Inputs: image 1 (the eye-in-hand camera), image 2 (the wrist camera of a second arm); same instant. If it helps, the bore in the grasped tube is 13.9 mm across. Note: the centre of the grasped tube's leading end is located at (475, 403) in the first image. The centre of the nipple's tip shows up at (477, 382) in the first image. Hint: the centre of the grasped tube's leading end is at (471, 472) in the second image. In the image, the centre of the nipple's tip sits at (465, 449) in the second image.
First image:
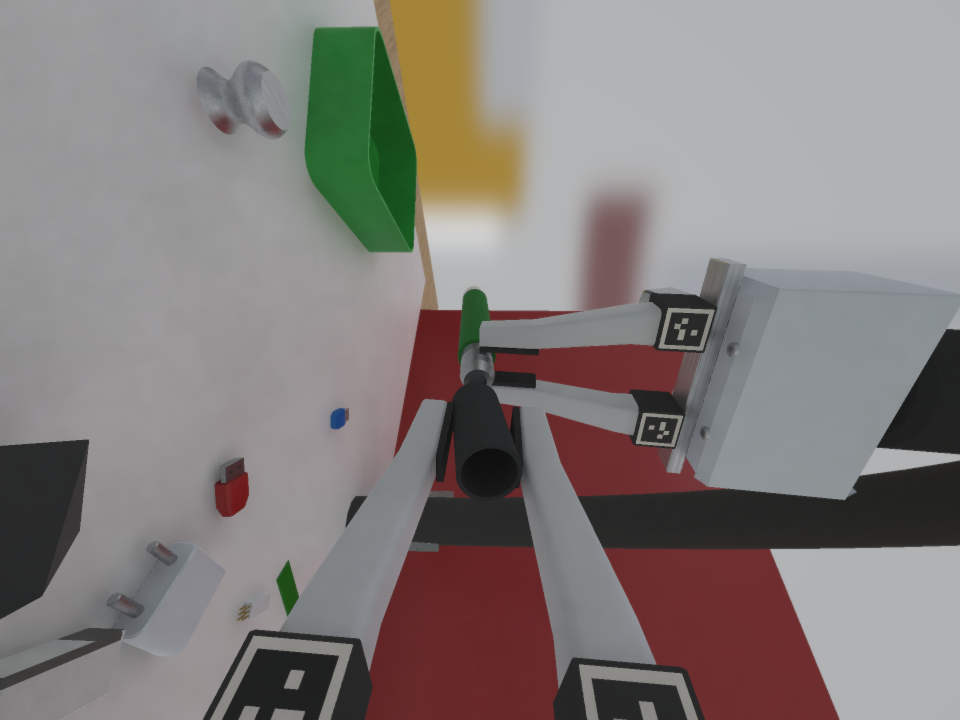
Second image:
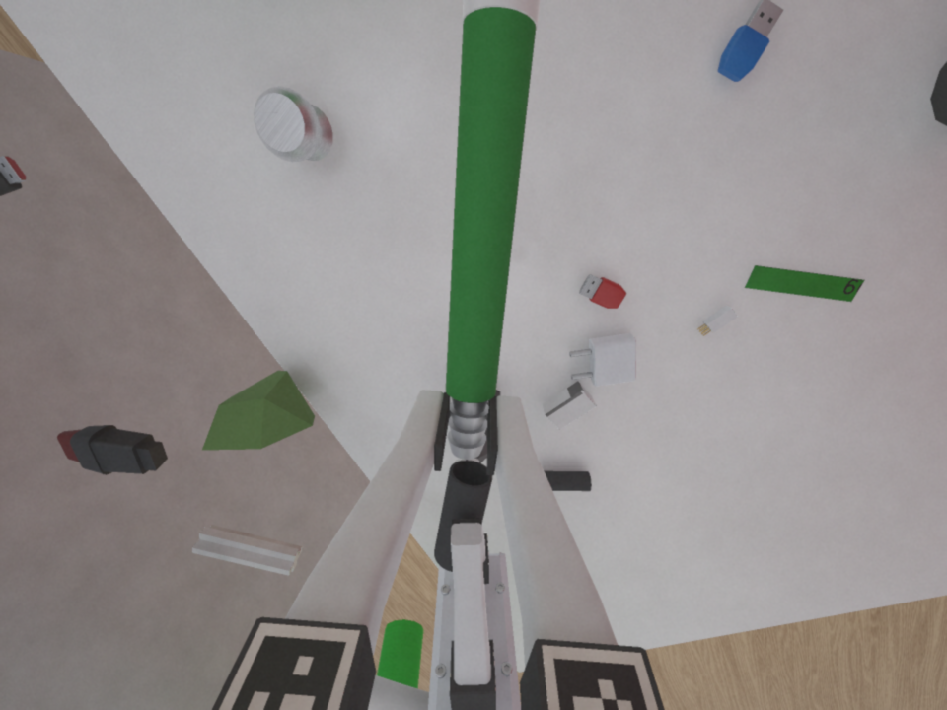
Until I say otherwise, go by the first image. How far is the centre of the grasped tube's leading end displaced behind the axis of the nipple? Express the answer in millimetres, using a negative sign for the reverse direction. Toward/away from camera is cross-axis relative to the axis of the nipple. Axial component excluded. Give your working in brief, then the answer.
The first image: leading end at (475, 403), nipple at (477, 382)
The second image: leading end at (471, 472), nipple at (465, 449)
Let g be the gap along the axis, d the offset away from the first image's camera, and s the offset to the right in the first image
s ≈ -1.2 mm
In the first image it looks 7.4 mm out along the axis: 0.47 g + 0.88 d + 0.01 s = 7.4
In the second image it looks 8.0 mm out along the axis: 0.79 g + 0.02 d + 0.61 s = 8.0
Solving: g = 11.0 mm, d = 2.6 mm
Answer: +2.6

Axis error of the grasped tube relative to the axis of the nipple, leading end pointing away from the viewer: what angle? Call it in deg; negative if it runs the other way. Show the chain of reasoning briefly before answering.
If it were straight, the grasped tube would be seen about 32° from end-on
It's seen about 26° from end-on
Its tail end leans 32 - 26 = 6° toward the viewer, so its leading end points away from the viewer
Answer: +6

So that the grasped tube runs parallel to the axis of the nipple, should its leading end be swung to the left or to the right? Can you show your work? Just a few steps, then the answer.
Leading end at (475, 403)
30 mm back along its center line: (485, 452)
If it were straight, that would be at (476, 462)
The difference has a component of 9.2 px to the right
At about 3.73 px/mm, that's 9.2 / 3.73 = 2.5 mm
Its tail end leans asin(2.5 / 30) = 5° that way, so its leading end points to the left
Answer: right
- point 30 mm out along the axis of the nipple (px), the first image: (479, 430)
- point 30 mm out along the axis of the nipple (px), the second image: (460, 513)
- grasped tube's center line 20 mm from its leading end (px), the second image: (462, 516)
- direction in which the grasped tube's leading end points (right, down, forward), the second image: [0.18, -0.94, -0.30]
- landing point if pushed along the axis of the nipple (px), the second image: (473, 448)
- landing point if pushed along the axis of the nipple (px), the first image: (474, 388)

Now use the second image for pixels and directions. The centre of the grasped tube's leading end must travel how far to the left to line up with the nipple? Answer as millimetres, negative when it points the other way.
+2.6

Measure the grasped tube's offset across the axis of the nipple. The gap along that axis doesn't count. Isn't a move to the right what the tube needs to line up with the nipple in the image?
No

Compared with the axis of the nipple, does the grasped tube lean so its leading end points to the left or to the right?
right

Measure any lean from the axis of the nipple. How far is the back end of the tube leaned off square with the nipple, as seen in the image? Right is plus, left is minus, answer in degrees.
-6°

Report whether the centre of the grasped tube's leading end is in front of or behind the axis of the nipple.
behind

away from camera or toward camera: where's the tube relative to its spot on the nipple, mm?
away from camera, 1.1 mm
